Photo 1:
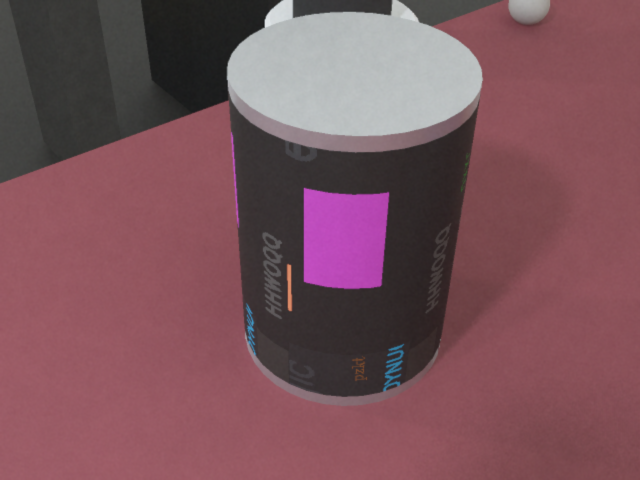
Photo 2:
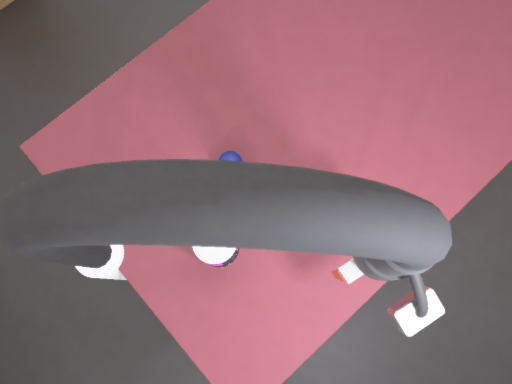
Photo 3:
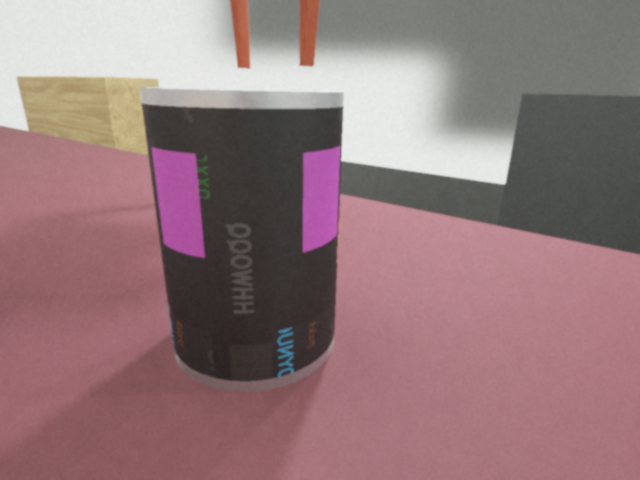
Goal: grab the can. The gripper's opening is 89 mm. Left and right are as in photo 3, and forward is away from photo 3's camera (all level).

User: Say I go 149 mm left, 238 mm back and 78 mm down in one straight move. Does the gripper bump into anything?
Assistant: No
